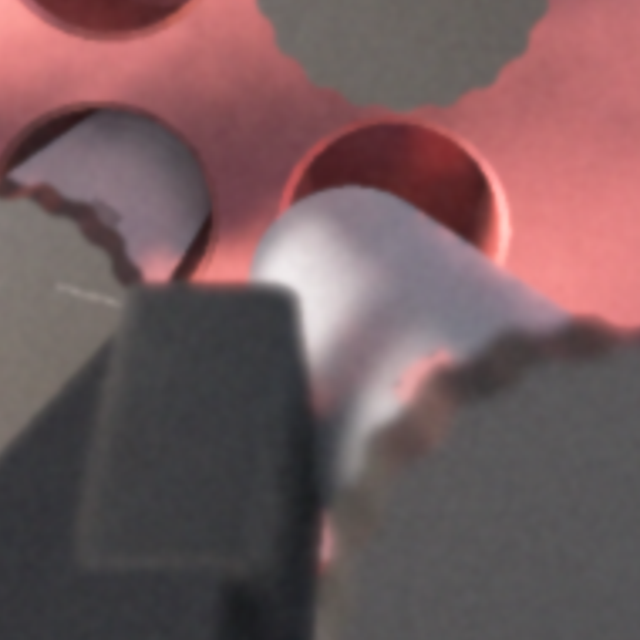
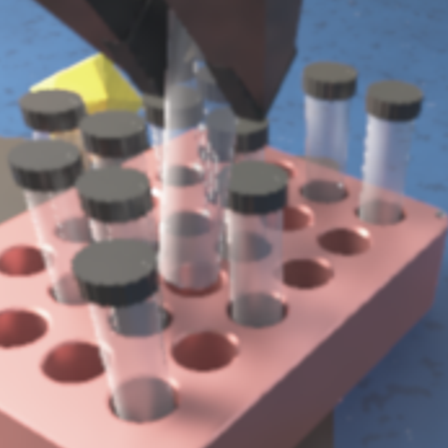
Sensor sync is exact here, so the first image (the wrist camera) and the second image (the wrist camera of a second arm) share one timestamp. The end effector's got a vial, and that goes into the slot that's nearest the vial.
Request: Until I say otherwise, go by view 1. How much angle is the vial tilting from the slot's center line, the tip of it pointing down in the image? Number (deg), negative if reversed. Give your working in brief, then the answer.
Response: Tip at (349, 288)
50 mm back along its center line: (472, 440)
If it were straight, that would be at (309, 520)
The difference has a component of 71.9 px up in the image
At about 19.18 px/mm, that's 71.9 / 19.18 = 3.7 mm
Its rear end leans asin(3.7 / 50) = 4° that way, so its tip points down in the image
Answer: 4
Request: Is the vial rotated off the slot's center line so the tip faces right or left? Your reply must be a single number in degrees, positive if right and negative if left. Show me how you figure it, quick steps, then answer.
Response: Tip at (349, 288)
50 mm back along its center line: (472, 440)
If it were straight, that would be at (309, 520)
The difference has a component of 163.7 px right
At about 20.15 px/mm, that's 163.7 / 20.15 = 8.1 mm
Its rear end leans asin(8.1 / 50) = 9° that way, so its tip points left
Answer: -9
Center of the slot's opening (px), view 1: (394, 229)
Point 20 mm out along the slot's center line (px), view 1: (390, 278)
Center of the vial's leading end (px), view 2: (188, 273)
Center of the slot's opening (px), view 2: (204, 349)
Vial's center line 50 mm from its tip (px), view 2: (204, 80)
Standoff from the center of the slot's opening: 25.1 mm
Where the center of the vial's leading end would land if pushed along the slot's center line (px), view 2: (197, 345)
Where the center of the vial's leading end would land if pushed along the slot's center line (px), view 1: (360, 225)
